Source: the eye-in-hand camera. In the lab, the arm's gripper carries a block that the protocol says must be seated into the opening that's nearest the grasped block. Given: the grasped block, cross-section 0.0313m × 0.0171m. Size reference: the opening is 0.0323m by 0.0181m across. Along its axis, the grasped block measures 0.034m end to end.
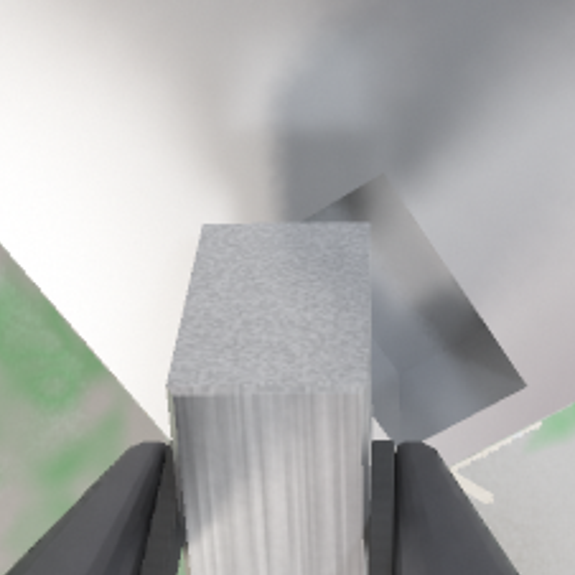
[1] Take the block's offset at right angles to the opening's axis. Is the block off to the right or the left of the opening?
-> It's off to the left.
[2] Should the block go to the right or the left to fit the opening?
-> It should go to the right.
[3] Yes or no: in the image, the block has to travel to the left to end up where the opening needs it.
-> No
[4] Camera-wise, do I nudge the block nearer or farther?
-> farther
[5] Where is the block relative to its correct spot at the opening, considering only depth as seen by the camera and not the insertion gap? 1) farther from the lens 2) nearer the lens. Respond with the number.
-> 2
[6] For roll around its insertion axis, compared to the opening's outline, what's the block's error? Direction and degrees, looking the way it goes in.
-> Clockwise 32°
